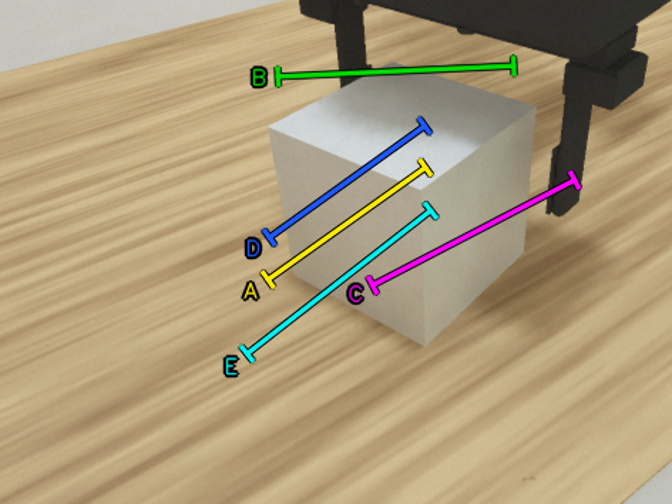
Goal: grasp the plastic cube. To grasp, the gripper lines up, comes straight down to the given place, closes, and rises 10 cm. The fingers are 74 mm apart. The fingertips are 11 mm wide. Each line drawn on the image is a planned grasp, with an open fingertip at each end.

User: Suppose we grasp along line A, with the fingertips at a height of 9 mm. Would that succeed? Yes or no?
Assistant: Yes
